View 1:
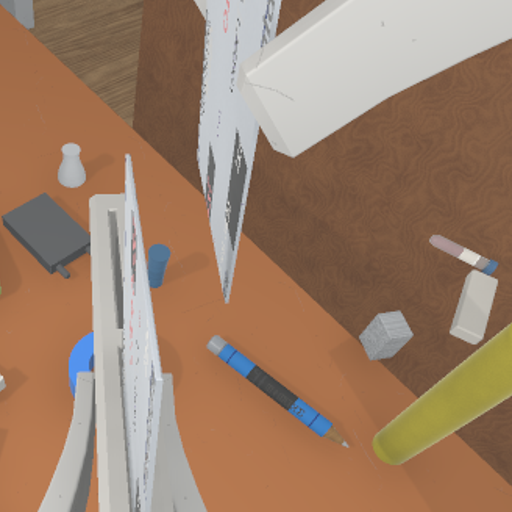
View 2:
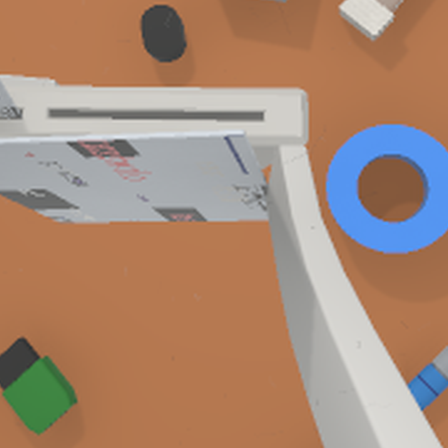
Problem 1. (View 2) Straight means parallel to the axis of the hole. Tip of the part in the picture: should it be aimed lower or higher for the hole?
higher
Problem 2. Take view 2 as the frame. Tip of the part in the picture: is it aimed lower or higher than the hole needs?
lower
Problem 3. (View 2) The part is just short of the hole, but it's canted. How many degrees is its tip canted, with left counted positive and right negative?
-14°
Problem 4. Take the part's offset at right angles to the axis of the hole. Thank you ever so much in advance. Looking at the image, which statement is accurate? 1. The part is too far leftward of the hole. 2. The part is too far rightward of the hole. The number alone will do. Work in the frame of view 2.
2
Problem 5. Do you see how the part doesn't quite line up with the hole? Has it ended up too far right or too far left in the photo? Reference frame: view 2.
It's ended up too far right.
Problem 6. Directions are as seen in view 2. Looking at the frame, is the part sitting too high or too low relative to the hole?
Too low
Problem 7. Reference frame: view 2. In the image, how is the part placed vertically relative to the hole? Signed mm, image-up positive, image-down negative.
-27.2 mm
